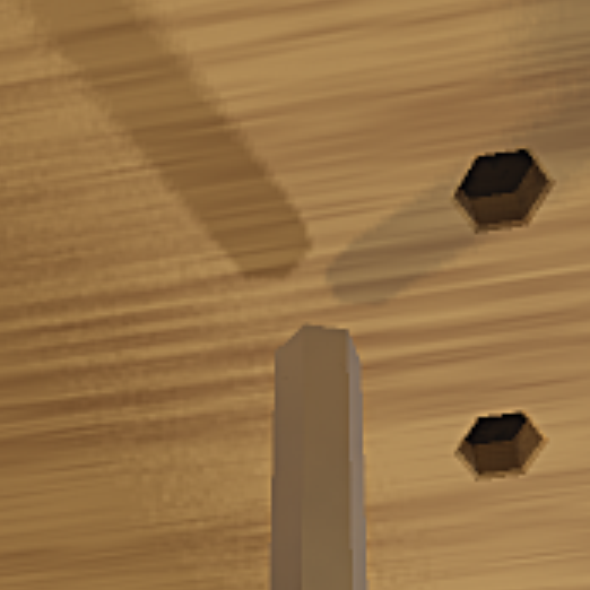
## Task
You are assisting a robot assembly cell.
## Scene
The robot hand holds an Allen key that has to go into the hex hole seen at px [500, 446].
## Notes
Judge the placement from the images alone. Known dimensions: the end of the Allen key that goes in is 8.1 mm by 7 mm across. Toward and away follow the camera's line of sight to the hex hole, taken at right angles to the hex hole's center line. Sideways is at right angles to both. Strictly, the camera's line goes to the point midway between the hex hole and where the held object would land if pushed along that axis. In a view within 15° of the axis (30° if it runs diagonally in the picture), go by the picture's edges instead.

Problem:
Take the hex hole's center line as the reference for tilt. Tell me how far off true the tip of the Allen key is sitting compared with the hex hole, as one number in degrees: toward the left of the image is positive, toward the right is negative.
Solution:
-6°

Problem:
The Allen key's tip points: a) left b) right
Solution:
b

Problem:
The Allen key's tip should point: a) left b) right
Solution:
a

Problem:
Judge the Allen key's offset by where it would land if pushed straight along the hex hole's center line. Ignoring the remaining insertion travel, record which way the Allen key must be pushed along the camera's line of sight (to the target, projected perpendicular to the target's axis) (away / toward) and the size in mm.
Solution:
Away, 23.0 mm

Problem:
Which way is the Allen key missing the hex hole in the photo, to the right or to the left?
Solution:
It's missing it to the left.

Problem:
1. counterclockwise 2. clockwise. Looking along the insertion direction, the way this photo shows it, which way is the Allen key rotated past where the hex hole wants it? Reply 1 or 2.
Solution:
2

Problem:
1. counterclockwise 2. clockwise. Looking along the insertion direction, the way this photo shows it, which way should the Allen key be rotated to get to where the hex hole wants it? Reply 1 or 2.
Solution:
1

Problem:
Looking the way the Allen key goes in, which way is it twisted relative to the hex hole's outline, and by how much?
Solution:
Clockwise, 15°
